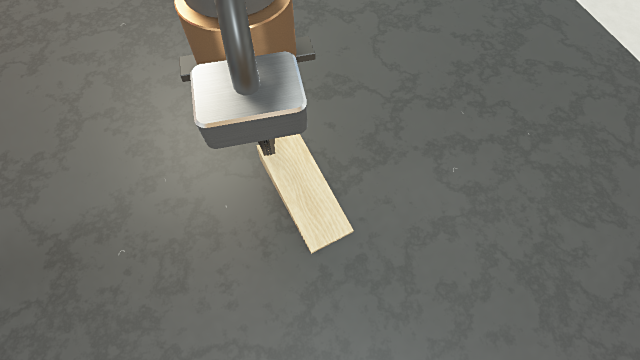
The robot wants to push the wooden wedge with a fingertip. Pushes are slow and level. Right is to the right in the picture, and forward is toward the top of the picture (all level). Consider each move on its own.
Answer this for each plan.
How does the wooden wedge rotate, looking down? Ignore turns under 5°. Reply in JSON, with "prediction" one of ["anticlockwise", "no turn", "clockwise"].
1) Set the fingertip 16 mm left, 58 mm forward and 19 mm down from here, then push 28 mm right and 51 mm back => {"prediction": "no turn"}
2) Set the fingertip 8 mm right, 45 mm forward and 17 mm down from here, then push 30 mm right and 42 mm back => {"prediction": "clockwise"}
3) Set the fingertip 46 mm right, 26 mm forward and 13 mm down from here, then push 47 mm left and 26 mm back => {"prediction": "anticlockwise"}
